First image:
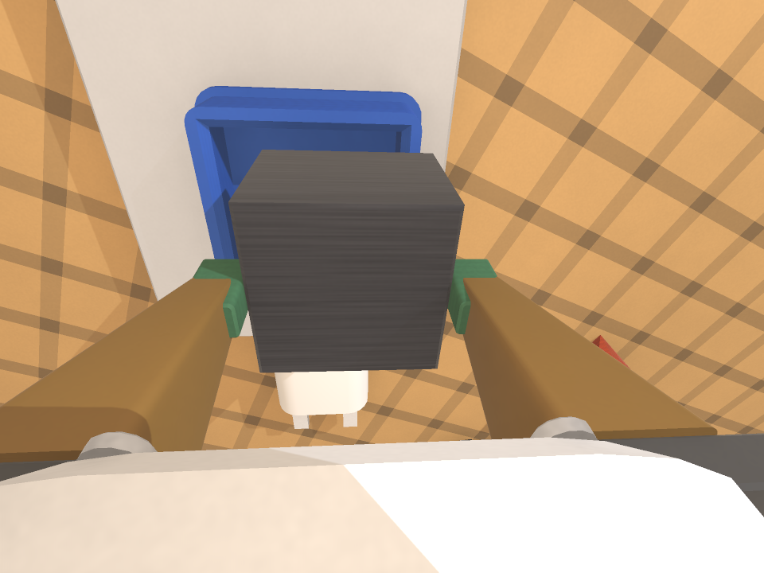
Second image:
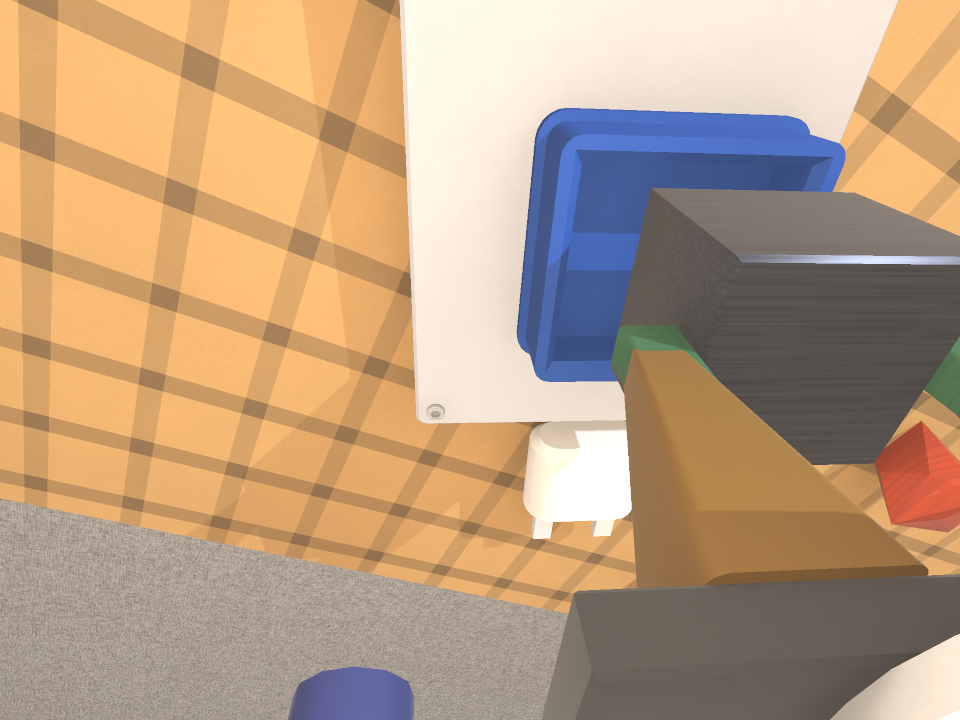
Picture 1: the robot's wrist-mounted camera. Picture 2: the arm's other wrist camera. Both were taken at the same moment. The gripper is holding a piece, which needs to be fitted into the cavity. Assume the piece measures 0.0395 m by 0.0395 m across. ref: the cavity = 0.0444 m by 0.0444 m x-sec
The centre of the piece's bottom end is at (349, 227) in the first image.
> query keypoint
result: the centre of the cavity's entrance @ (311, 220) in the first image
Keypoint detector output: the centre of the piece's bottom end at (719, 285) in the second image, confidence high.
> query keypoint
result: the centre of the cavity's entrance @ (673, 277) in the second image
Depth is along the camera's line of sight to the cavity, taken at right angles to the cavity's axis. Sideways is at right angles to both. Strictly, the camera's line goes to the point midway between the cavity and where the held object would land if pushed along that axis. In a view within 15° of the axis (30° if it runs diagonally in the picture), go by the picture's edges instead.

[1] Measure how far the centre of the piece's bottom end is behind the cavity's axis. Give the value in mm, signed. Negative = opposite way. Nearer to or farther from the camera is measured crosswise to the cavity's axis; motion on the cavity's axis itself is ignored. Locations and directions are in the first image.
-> +0.2
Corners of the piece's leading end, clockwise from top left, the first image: (266, 152), (428, 155), (414, 286), (282, 287)
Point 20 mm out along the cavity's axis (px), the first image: (305, 259)
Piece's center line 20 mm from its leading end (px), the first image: (349, 267)
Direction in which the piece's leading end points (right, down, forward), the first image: [-0.07, -0.56, 0.83]
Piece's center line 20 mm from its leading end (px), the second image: (772, 335)
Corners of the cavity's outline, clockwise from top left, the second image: (585, 161), (819, 168), (740, 364), (554, 365)
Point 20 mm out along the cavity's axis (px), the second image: (718, 325)
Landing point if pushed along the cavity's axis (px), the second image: (716, 282)
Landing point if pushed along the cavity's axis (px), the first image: (349, 225)
